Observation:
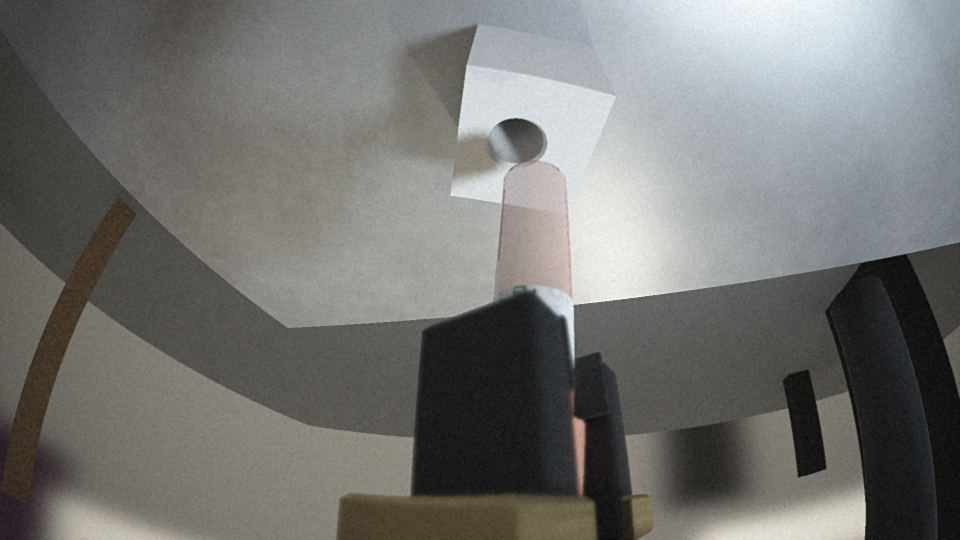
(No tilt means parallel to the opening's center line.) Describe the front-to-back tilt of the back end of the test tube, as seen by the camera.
Leaning away from the camera
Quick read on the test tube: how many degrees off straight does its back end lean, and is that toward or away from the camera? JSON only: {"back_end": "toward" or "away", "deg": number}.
{"back_end": "away", "deg": 2}
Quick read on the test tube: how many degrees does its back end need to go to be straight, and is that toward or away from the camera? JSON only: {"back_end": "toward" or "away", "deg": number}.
{"back_end": "toward", "deg": 2}
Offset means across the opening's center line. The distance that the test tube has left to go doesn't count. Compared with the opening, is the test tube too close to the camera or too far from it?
Too close
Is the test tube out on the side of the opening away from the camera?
No
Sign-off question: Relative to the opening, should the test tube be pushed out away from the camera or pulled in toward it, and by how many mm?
Out away from the camera, 0.7 mm
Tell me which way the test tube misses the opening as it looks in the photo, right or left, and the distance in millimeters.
Right, 5.7 millimeters
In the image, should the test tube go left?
Yes
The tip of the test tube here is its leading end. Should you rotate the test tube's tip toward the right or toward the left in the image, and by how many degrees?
Toward the left, 2°
